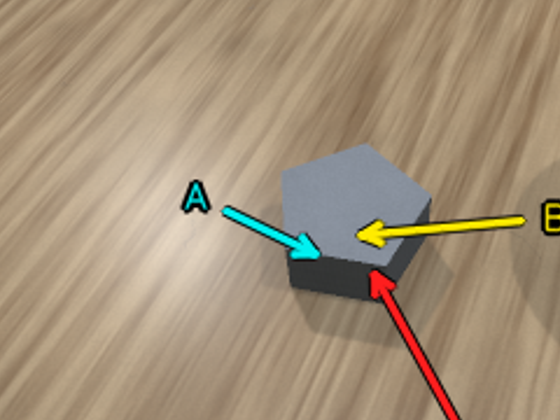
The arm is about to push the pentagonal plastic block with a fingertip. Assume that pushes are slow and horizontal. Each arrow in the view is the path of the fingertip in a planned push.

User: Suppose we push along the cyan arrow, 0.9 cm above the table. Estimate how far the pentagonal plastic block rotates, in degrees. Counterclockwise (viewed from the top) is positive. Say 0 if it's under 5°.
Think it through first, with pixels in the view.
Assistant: The push goes from (226, 211) to (315, 254).
In the view, it goes mostly right.
The center of mass is at (350, 223).
The push's line passes below the center of mass.
Pushing right, below the center of mass, turns it counterclockwise.
Answer: 25
